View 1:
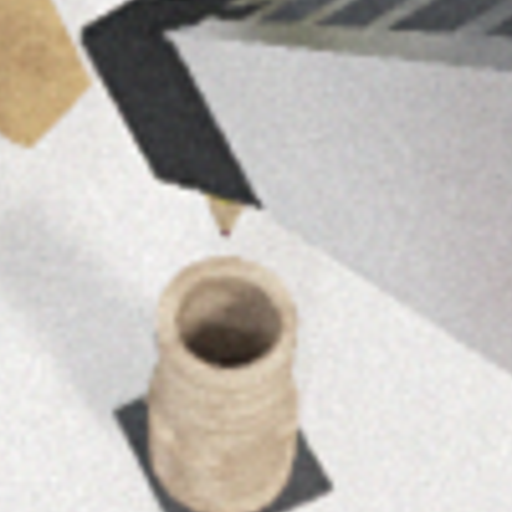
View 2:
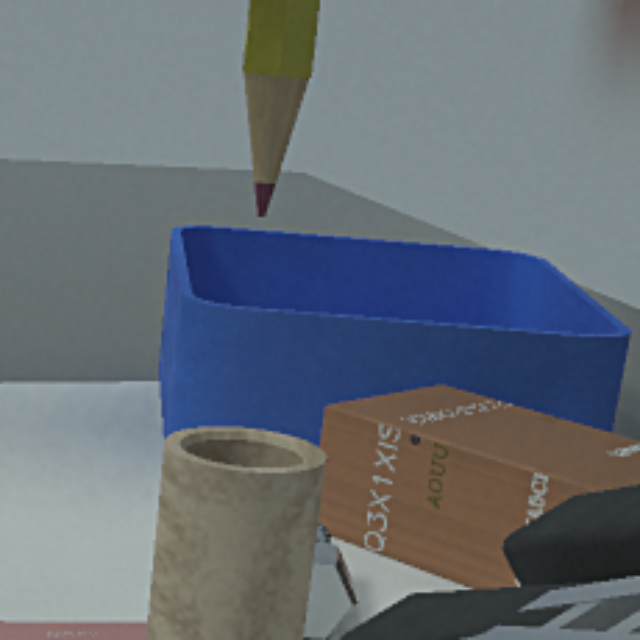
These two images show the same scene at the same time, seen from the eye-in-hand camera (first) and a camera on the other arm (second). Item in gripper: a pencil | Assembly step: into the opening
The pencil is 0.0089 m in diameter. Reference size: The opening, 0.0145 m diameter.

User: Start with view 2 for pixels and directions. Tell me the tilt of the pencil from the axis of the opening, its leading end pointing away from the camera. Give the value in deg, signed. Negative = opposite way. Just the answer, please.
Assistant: -1

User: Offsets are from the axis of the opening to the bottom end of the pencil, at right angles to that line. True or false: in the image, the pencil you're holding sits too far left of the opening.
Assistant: True

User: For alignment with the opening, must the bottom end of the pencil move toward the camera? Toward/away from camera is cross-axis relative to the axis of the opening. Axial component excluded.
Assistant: Yes

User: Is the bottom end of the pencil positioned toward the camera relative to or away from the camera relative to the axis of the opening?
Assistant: Away

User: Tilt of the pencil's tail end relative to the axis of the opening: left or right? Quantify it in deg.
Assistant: 0°
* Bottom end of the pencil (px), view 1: [225, 236]
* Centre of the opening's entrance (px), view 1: [226, 318]
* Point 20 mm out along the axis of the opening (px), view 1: [229, 253]
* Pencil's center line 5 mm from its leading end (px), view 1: [226, 217]
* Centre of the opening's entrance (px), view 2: [245, 448]
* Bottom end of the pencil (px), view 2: [261, 216]
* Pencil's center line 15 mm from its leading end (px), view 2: [275, 83]
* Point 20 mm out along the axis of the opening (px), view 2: [263, 285]
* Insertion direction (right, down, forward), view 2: [-0.08, 0.92, 0.38]
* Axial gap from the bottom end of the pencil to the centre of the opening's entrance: 28 mm
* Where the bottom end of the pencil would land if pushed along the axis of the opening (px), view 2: [236, 445]
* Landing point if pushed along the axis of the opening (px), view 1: [221, 327]
